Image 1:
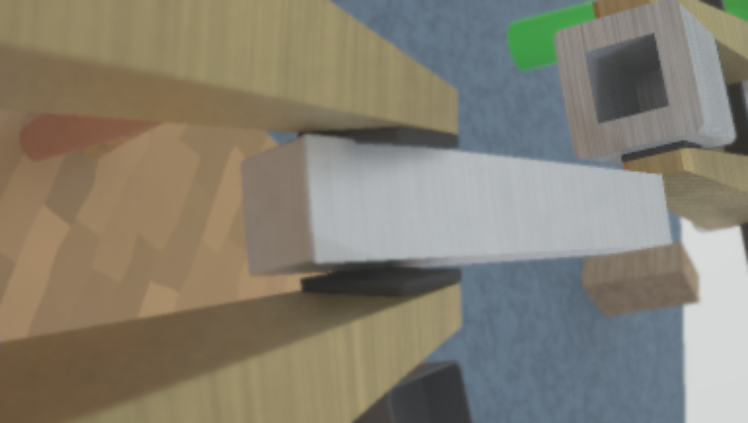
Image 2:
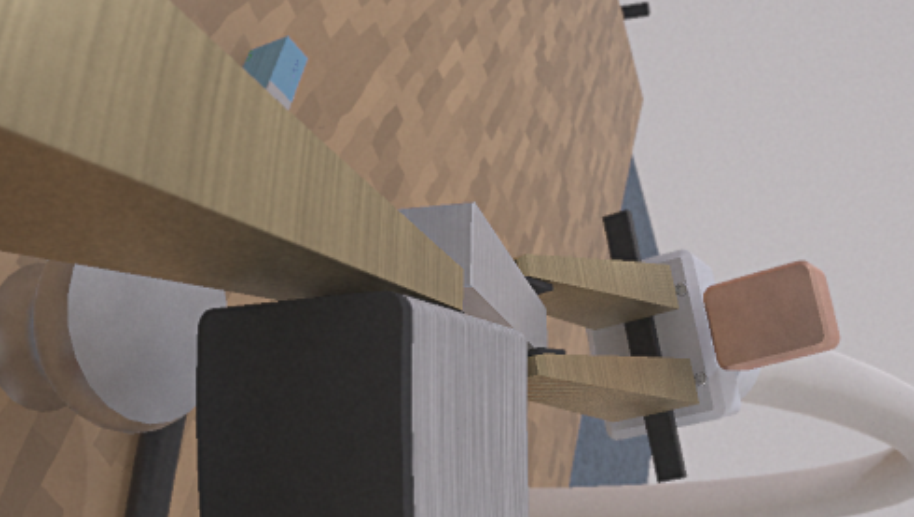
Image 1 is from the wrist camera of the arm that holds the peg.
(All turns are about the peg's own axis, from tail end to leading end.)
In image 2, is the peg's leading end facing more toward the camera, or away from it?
toward
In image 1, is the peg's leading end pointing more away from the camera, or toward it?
away
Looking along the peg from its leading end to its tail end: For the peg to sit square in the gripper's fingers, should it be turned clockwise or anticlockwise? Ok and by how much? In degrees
10 deg anticlockwise
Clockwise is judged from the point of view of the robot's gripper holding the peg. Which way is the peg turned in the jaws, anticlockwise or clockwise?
anticlockwise
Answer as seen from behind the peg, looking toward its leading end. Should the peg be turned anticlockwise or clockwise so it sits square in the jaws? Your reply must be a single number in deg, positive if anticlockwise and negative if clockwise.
-10
